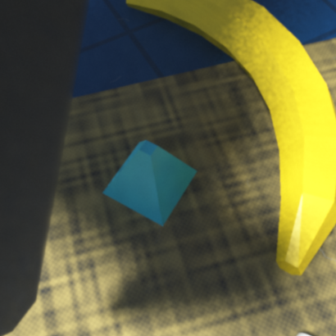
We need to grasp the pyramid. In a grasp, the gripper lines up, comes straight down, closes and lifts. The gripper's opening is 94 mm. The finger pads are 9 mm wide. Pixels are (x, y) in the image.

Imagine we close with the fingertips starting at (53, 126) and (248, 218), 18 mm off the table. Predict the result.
It's held firmly, and lifts cleanly.
